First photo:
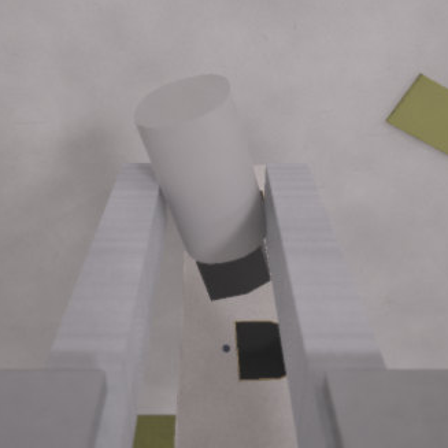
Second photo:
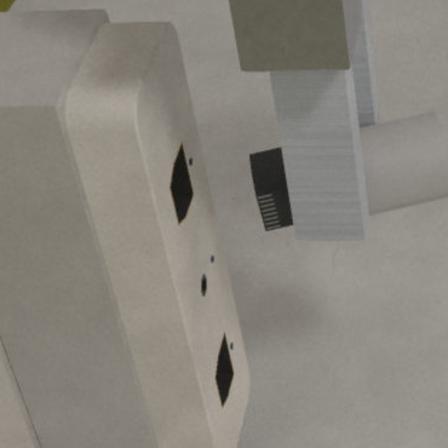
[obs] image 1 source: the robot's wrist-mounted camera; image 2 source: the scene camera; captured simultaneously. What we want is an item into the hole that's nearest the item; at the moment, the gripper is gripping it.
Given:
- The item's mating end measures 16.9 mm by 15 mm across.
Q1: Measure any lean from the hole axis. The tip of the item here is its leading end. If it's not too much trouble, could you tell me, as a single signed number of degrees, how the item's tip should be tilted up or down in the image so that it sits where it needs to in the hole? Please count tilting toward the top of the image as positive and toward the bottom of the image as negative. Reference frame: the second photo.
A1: +13°
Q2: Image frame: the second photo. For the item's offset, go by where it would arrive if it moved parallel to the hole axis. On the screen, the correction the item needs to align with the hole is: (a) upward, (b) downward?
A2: (a) upward
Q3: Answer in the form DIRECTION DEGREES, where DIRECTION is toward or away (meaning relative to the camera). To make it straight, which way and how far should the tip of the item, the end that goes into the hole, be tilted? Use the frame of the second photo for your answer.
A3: away 9
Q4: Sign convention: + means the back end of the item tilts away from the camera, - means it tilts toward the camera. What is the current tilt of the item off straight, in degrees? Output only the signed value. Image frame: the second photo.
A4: +9
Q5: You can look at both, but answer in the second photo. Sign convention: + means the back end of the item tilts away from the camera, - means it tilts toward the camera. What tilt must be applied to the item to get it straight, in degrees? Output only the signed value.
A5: -9
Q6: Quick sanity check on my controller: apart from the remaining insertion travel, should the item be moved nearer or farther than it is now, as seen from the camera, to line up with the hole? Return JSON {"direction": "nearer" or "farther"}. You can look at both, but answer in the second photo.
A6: {"direction": "nearer"}
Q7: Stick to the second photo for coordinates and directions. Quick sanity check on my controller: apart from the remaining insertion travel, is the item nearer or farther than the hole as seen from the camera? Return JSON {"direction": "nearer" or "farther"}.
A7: {"direction": "farther"}
